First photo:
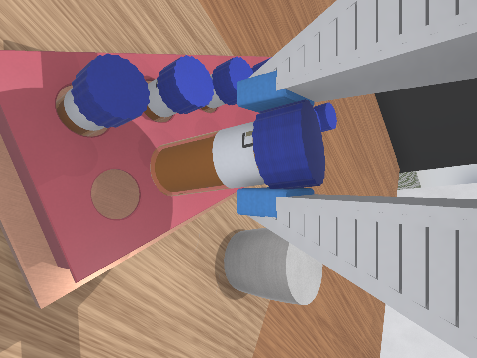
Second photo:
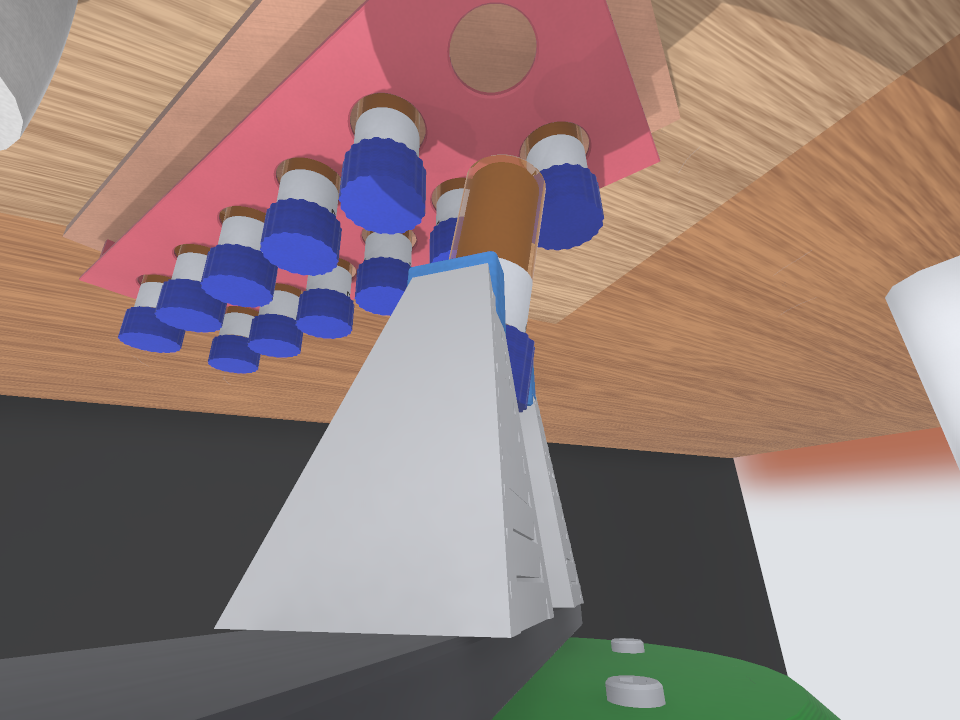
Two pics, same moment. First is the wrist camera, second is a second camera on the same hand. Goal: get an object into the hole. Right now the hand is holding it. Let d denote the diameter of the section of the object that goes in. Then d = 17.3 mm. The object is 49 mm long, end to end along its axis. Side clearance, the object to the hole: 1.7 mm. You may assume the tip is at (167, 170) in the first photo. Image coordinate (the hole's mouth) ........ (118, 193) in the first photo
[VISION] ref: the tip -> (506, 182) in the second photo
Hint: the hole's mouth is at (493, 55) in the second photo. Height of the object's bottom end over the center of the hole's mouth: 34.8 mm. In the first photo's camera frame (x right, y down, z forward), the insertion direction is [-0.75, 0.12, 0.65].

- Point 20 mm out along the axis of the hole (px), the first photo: (144, 188)
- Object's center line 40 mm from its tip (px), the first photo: (282, 148)
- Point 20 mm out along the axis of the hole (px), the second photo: (497, 115)
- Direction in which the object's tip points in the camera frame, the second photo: [0.16, -0.94, 0.30]
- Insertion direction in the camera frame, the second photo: [-0.03, -0.93, 0.37]
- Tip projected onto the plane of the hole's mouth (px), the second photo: (498, 73)
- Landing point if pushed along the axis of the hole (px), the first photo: (117, 182)
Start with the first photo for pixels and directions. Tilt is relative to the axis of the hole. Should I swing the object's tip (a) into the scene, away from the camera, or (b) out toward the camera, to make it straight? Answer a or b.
a
